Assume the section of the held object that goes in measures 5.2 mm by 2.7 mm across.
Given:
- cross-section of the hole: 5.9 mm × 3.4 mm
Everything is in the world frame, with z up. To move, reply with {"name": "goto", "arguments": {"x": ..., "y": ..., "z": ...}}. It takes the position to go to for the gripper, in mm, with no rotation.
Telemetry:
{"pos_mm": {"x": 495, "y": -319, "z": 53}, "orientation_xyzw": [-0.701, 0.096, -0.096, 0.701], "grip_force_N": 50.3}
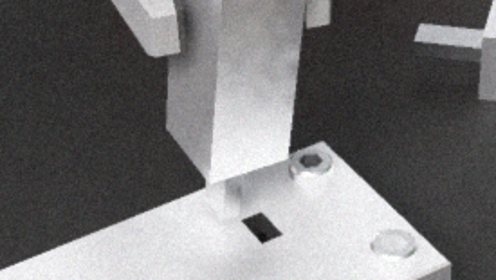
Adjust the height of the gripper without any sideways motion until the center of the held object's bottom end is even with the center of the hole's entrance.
{"name": "goto", "arguments": {"x": 495, "y": -319, "z": 52}}
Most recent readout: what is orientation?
[-0.701, 0.096, -0.096, 0.701]
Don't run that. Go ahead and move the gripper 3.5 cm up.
{"name": "goto", "arguments": {"x": 495, "y": -319, "z": 88}}
